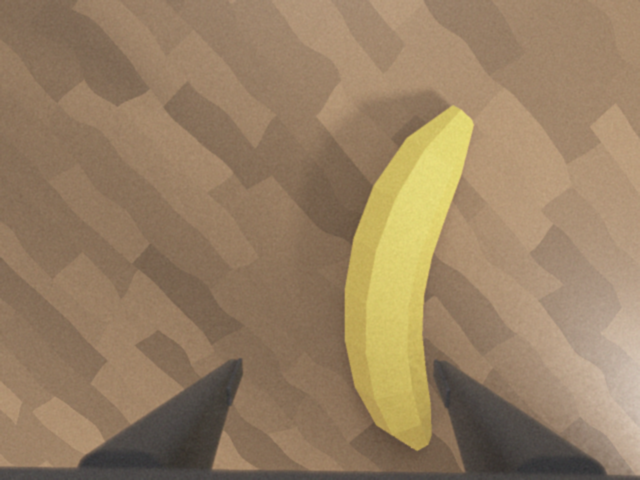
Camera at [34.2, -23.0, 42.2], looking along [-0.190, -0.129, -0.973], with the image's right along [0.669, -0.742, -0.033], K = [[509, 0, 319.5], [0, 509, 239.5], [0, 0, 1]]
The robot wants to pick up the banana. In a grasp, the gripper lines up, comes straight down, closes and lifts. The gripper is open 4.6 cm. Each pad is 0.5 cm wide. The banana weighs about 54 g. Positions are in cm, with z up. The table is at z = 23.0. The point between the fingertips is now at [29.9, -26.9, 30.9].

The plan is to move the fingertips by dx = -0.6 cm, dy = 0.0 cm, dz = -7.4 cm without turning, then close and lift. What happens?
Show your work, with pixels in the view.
Open fingertips: [267, 287] and [386, 288]
Their height above the table: 0.5 cm
Way in: a finger hits the banana at [394, 305].
Answer: A finger hits the banana on the way in.

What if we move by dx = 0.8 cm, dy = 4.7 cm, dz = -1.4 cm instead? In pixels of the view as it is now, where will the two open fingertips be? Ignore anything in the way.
[133, 203] and [314, 202]

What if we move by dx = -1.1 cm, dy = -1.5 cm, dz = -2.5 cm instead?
[272, 381] and [427, 383]
